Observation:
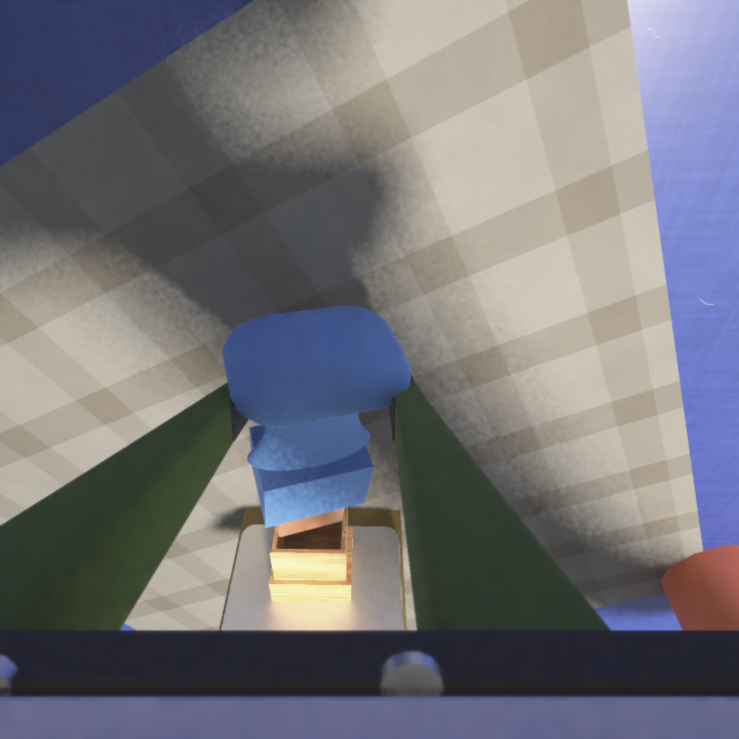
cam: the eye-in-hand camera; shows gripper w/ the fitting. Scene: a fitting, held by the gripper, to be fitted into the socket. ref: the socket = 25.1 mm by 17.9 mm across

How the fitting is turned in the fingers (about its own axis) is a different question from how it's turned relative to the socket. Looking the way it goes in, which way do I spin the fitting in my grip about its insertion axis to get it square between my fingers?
Clockwise

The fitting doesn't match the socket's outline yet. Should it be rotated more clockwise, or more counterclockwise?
It should be rotated more clockwise.

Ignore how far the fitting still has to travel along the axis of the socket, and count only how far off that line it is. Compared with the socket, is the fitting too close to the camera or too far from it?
Too far

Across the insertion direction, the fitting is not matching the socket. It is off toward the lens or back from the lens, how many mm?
Back from the lens, 2 mm.

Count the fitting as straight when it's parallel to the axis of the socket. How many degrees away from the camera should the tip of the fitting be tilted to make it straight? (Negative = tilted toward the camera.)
-8°

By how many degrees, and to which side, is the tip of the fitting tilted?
5° to the left

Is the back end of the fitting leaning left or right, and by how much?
Right, 5°

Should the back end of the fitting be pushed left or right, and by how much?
Left, 5°

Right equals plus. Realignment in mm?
1 mm

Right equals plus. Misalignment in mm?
-1 mm

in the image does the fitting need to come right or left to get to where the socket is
right
